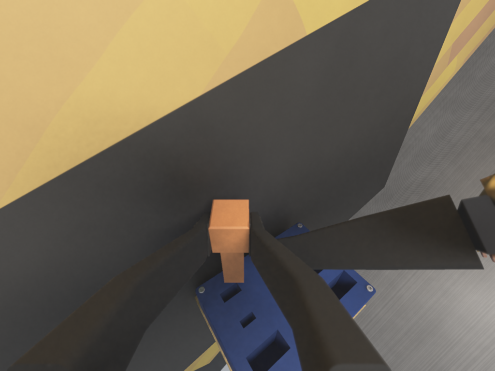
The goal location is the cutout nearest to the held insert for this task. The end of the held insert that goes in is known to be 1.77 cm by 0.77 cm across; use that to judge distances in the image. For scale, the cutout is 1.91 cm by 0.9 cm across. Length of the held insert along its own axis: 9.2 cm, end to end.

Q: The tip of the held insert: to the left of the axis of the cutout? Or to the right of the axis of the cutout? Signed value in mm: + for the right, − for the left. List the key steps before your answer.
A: Tip at (234, 278), cutout at (230, 292)
Gap along the axis ≈ 12.3 mm
Pushed straight in, it lands at (234, 284)
Its miss has a component of 4.6 px to the right
Scale that way ≈ 1.06 px/mm
Offset = 4.6 / 1.06 = 4.3 mm
So: 4.3
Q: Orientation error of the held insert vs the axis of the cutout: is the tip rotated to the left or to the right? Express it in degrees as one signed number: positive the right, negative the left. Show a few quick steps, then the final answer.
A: Tip at (234, 278)
50 mm back along its center line: (232, 248)
If it were straight, that would be at (232, 248)
The difference has a component of 0.0 px to the left
At about 1.29 px/mm, that's 0.0 / 1.29 = 0.0 mm
Its tail end leans asin(0.0 / 50) = 0° that way
So: 0
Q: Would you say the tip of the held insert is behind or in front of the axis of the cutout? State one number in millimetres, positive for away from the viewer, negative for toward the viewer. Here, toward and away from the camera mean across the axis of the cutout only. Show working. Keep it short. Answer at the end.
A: Tip at (234, 278), cutout at (230, 292)
Gap along the axis ≈ 12.3 mm
Pushed straight in, it lands at (234, 284)
Its miss has a component of 6.8 px away from the viewer
Scale that way ≈ 1.08 px/mm
Offset = 6.8 / 1.08 = 6.3 mm
So: 6.3
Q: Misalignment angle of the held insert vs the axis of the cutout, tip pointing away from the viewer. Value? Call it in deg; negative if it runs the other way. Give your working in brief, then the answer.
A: Tip at (234, 278)
50 mm back along its center line: (232, 248)
If it were straight, that would be at (232, 248)
The difference has a component of 0.0 px away from the viewer
At about 1.14 px/mm, that's 0.0 / 1.14 = 0.0 mm
Its tail end leans asin(0.0 / 50) = 0° that way
So: 0
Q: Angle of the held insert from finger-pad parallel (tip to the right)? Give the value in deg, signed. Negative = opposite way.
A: 0
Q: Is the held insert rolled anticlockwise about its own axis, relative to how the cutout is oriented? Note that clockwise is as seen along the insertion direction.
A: No
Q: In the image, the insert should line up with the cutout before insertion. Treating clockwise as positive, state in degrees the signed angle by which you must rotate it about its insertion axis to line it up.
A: -35°
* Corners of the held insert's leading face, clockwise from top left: (226, 276), (242, 276), (242, 281), (225, 281)
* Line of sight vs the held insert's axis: 25°
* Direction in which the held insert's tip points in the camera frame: [0.00, 0.77, 0.64]
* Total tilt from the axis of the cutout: 0°
